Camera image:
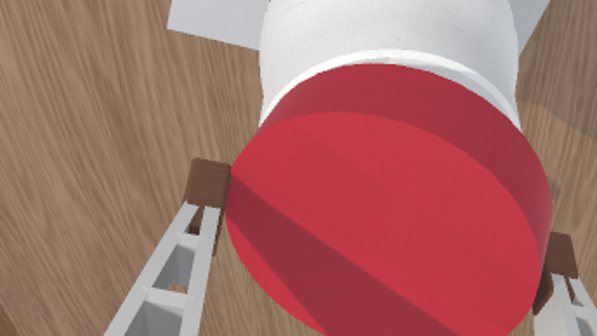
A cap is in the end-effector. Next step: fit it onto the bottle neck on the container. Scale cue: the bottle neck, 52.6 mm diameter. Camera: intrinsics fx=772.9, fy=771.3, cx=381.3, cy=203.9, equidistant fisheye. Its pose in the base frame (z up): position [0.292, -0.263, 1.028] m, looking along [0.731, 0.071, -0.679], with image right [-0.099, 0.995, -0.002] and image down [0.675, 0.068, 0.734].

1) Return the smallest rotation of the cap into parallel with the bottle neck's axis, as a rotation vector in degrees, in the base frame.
[-18, 4, 0]
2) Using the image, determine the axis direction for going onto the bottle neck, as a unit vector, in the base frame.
[0.00, 0.00, -1.00]
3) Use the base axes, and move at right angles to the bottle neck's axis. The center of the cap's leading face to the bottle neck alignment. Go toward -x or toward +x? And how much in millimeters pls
1 mm +x
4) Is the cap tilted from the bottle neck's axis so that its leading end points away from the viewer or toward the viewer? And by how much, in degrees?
7° away
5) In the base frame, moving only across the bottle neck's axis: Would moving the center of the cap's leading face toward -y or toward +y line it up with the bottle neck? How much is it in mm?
2 mm -y
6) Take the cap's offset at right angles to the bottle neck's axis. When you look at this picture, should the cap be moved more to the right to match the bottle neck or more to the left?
left
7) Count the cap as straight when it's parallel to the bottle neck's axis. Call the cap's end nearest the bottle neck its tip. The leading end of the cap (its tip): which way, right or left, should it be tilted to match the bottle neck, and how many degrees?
Left, 17°
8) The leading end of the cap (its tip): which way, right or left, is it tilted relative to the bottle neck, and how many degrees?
Right, 17°
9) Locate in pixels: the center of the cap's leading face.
(399, 196)
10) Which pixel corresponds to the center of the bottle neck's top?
(389, 161)
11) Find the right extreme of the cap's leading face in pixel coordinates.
(551, 224)
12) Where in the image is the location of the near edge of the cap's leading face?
(403, 64)
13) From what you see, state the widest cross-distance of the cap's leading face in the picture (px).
305
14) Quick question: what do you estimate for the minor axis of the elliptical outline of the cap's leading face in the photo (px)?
225
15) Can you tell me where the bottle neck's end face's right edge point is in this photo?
(517, 160)
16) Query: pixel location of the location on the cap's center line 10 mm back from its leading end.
(383, 231)
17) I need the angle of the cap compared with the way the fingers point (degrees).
18
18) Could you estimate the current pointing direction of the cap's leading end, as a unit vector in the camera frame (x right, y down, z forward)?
[0.29, -0.63, 0.72]
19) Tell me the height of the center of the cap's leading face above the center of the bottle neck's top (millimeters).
10
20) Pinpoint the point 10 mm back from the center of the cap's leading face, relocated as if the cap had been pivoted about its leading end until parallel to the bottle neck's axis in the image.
(400, 237)
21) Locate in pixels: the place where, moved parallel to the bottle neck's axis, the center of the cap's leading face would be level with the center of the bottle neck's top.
(398, 159)
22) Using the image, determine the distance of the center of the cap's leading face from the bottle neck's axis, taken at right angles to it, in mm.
2
